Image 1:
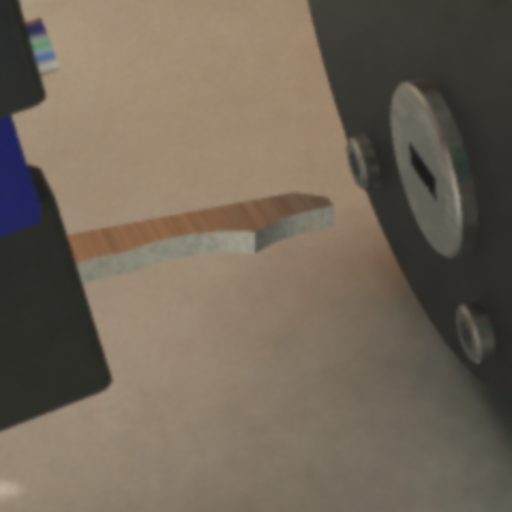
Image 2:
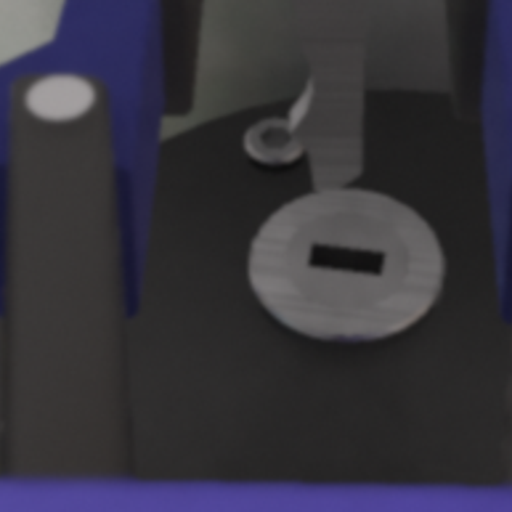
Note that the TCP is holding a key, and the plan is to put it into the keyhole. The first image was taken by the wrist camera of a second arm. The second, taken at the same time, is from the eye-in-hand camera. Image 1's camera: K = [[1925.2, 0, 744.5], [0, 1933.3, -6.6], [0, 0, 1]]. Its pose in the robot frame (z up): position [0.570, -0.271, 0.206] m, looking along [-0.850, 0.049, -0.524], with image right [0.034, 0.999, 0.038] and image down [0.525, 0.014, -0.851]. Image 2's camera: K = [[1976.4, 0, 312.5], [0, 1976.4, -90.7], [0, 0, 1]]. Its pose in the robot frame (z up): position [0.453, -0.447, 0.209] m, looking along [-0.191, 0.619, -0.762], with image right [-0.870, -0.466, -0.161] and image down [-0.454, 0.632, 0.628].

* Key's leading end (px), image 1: (330, 211)
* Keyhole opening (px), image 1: (423, 171)
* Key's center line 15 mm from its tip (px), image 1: (194, 238)
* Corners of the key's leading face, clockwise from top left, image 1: (327, 196), (334, 205), (334, 226), (327, 217)
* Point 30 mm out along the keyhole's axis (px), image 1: (158, 248)
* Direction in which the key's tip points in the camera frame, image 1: [0.86, -0.13, 0.49]
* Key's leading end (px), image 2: (325, 180)
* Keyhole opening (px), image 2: (346, 259)
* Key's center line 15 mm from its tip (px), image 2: (325, 87)
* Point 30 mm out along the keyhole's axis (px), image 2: (351, 51)
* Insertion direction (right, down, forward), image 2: [0.00, 0.77, 0.64]
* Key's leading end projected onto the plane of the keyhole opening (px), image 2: (324, 257)
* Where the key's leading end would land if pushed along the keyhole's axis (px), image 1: (430, 181)

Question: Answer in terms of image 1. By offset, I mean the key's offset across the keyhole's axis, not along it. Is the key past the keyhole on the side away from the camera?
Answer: No

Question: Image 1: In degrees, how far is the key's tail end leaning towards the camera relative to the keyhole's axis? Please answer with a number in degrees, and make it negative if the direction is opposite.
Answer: +3.5

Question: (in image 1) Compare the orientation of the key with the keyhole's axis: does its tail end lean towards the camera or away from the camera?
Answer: Towards

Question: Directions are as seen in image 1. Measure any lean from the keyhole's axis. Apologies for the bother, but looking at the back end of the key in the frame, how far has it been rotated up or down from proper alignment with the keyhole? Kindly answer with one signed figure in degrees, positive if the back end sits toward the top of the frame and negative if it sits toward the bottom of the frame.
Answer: +5.4°

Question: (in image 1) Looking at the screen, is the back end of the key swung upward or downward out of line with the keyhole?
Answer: upward

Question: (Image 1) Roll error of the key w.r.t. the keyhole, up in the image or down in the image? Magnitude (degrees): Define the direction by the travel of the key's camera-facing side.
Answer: 8.4° up

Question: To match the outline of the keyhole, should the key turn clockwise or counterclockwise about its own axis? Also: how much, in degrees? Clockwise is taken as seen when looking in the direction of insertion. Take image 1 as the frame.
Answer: 8.4° clockwise

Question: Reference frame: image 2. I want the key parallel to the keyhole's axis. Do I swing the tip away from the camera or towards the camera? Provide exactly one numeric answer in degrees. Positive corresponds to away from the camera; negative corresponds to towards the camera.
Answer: -6.4

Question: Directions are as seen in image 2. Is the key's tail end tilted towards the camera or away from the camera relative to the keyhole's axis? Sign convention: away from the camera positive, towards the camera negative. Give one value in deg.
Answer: -6.4
